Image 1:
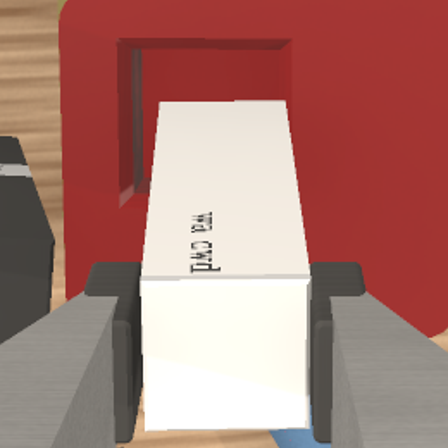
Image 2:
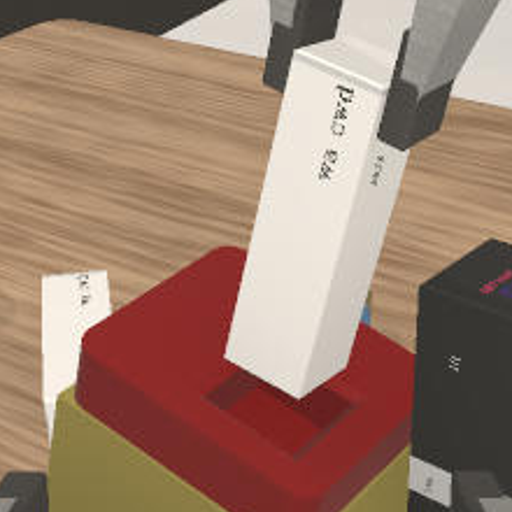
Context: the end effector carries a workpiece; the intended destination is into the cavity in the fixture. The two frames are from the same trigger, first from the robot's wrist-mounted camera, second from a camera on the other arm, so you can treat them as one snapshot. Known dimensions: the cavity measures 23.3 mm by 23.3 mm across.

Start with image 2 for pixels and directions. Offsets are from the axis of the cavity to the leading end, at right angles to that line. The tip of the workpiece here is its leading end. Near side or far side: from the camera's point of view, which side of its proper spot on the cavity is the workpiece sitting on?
Far side
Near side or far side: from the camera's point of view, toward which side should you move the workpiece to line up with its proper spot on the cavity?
Near side
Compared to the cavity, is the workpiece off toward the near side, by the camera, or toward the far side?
Toward the far side, 5.6 mm.
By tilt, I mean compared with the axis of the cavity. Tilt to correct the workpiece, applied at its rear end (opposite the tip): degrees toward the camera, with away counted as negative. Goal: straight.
9°
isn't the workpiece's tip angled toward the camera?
yes
